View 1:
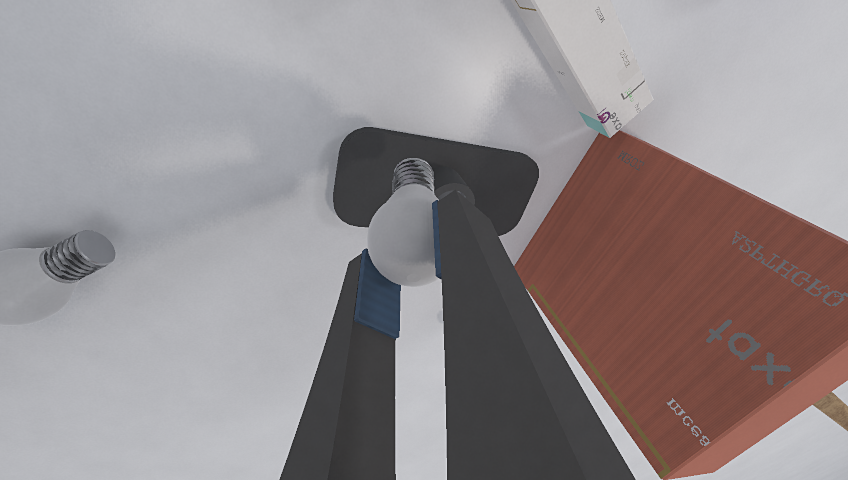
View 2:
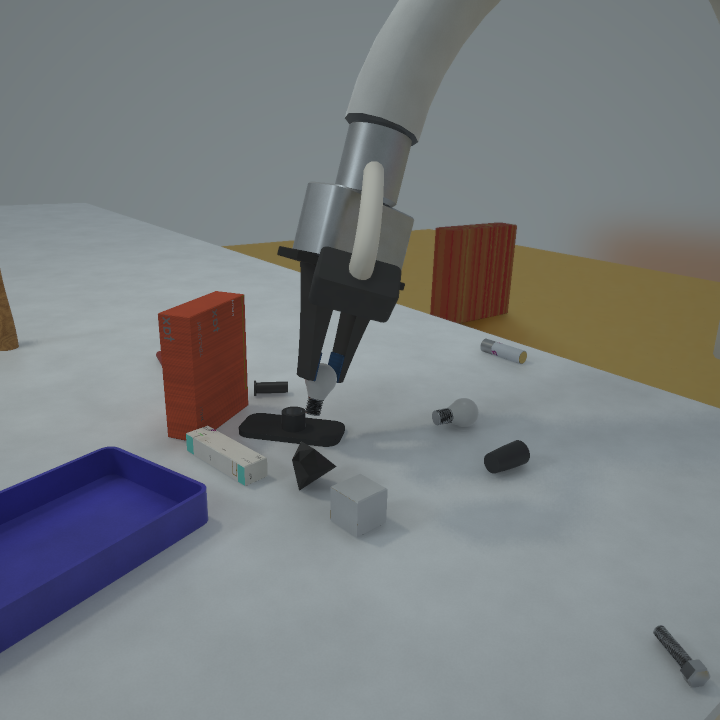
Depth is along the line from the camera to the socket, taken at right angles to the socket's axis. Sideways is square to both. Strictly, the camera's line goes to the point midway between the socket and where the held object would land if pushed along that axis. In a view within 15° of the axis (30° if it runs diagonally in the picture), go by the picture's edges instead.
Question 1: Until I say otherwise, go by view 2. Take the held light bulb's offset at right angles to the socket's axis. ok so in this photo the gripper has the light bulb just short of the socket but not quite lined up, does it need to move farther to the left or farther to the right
farther to the left

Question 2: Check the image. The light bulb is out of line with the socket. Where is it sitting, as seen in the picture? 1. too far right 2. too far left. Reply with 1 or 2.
1

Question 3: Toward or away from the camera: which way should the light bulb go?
Away from the camera

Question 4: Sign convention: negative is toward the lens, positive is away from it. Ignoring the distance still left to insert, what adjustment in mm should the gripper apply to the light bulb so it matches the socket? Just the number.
17

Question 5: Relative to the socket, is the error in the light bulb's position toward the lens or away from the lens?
Toward the lens

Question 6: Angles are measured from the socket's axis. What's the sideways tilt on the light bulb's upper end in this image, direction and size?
Right, 14°

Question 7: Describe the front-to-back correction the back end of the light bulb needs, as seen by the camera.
Leaning toward the camera

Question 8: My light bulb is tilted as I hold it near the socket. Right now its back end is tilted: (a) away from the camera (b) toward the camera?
a

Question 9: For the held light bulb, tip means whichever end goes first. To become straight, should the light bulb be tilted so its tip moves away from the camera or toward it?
It should be tilted so its tip moves away from the camera.
